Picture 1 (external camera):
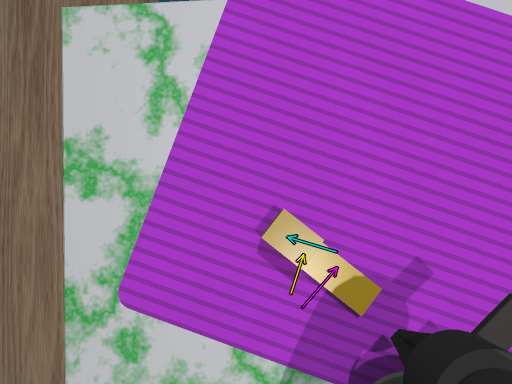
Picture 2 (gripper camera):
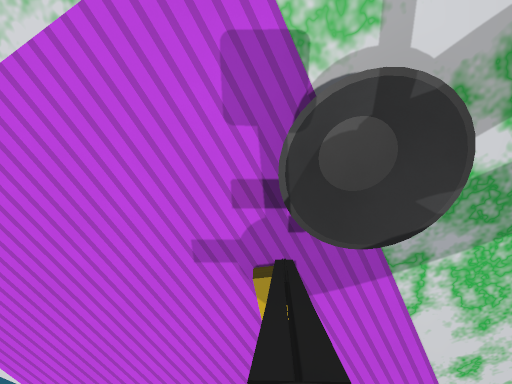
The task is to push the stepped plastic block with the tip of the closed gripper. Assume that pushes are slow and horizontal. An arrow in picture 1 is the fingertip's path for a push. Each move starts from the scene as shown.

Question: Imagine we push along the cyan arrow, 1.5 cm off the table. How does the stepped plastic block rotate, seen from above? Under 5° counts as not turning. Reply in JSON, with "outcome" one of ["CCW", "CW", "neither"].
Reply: {"outcome": "CCW"}

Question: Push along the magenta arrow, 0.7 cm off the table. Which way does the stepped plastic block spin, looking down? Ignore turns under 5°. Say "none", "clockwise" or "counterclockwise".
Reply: counterclockwise
